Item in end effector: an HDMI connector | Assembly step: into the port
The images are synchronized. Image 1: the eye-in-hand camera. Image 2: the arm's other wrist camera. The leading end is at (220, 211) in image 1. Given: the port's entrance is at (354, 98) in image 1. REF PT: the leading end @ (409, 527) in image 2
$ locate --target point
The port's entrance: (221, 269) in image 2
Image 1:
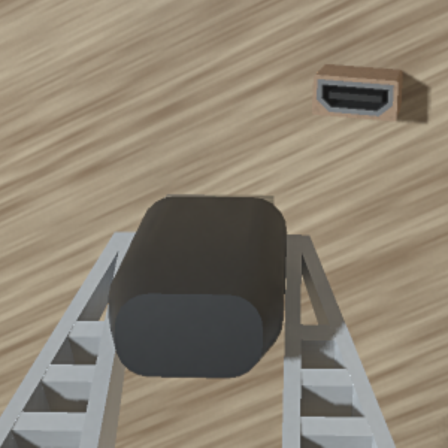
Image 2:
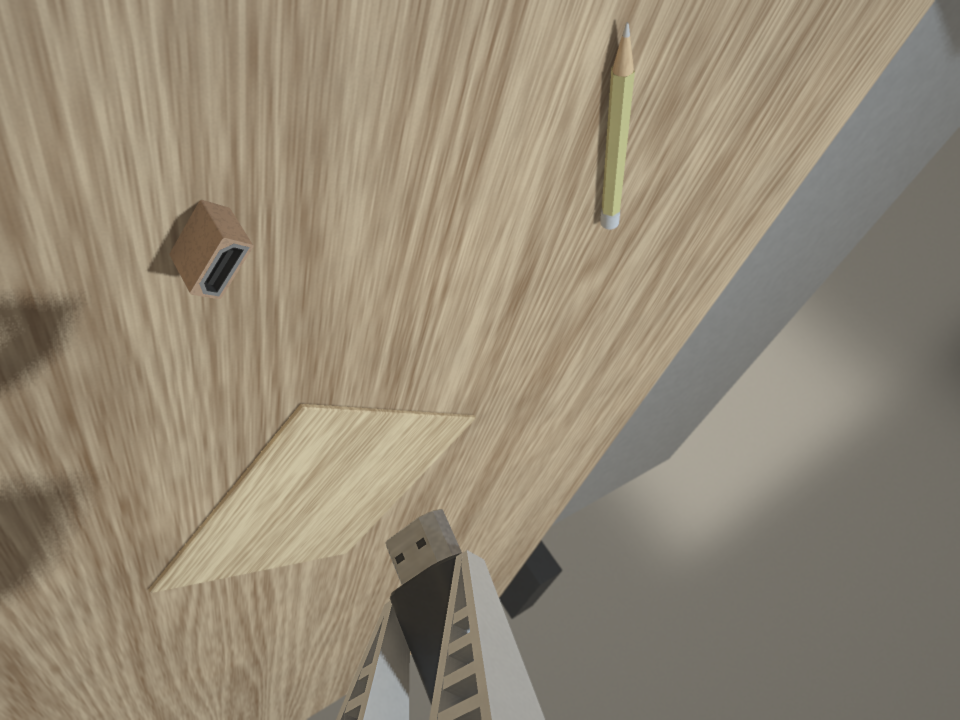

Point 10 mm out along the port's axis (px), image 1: (349, 107)
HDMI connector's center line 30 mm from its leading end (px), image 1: (194, 313)
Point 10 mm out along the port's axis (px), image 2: (237, 296)
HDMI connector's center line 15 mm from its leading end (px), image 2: (442, 605)
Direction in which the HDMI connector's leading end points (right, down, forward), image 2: [-0.43, -0.81, 0.39]
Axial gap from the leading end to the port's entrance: 82.7 mm
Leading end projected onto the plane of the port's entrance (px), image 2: (238, 244)
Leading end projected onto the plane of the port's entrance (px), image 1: (317, 93)
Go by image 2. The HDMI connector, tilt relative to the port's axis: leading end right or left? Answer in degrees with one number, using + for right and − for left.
8
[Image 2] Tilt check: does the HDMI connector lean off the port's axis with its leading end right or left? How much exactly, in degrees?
Right, 8°
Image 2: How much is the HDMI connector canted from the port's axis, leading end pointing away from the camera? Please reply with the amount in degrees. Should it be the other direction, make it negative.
-5
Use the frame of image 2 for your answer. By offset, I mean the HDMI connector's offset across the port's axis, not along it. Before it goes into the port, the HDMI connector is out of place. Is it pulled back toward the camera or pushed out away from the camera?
Pulled back
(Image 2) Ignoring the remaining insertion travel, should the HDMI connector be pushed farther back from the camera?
Yes.
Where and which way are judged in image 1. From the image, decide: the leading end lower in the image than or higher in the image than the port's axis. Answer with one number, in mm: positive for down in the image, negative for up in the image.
-0.6
